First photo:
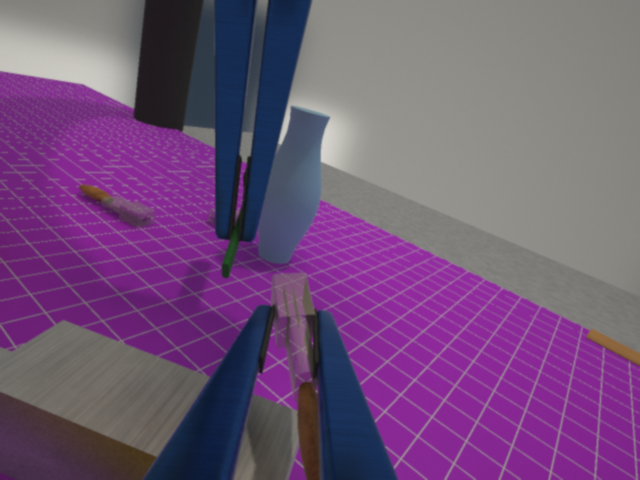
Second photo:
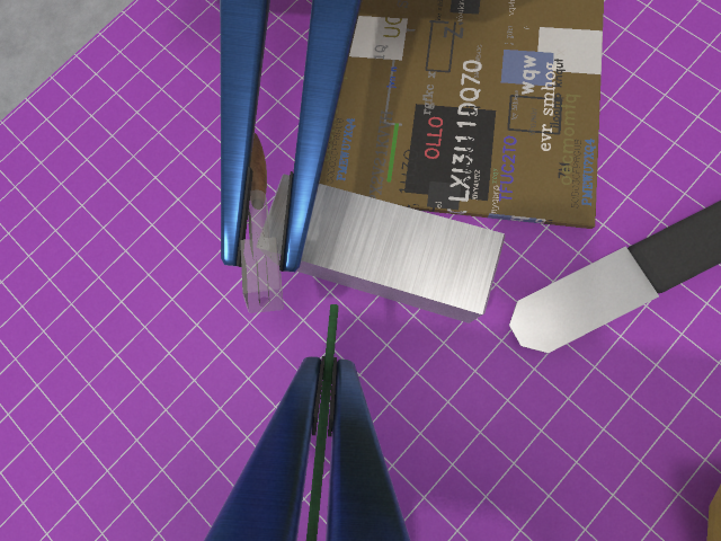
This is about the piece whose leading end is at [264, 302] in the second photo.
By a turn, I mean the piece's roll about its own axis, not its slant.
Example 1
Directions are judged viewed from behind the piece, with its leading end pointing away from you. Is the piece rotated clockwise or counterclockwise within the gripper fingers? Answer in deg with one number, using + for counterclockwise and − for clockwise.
0
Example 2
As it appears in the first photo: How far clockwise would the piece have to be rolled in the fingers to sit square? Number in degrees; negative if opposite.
0
